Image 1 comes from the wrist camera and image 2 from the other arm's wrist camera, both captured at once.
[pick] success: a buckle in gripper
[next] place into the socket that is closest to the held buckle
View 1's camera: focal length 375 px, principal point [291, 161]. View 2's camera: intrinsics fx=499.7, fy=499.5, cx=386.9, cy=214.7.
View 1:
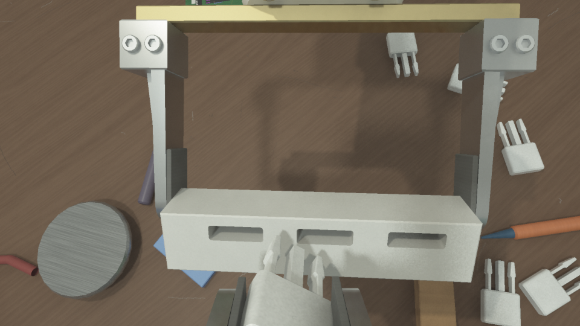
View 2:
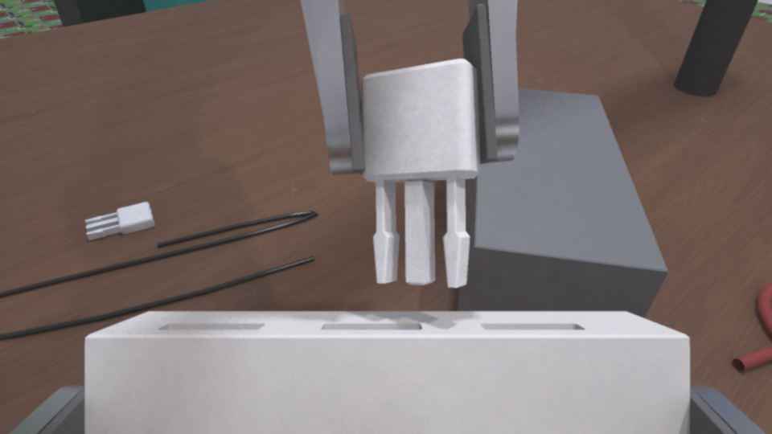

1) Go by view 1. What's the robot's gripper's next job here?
Roll the buckle 28° counterclockwise, as seen from its back end. Move the buckle 9.1 mm right and 1.2 mm closer to the camera. Then push it straight in.

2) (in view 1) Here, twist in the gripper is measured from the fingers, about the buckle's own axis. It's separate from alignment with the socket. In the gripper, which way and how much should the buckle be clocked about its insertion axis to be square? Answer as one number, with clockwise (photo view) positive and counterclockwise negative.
-28°

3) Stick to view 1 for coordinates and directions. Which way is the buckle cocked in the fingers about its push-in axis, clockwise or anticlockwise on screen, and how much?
clockwise, 28°

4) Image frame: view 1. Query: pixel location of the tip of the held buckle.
[295, 252]

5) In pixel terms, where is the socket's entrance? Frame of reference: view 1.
[324, 237]

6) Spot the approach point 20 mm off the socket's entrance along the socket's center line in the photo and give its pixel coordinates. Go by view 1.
[325, 275]

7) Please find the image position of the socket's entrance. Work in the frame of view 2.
[372, 326]

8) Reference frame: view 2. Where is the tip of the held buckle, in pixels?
[420, 283]

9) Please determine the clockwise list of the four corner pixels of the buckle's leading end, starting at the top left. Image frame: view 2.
[376, 282], [389, 279], [466, 284], [456, 287]

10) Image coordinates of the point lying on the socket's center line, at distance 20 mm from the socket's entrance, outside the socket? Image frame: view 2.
[372, 218]

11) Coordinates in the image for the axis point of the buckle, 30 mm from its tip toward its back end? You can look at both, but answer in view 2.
[418, 124]

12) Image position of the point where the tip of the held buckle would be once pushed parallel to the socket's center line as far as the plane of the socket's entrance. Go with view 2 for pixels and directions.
[420, 325]

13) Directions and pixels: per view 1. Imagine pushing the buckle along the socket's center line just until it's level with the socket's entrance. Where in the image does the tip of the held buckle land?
[296, 238]
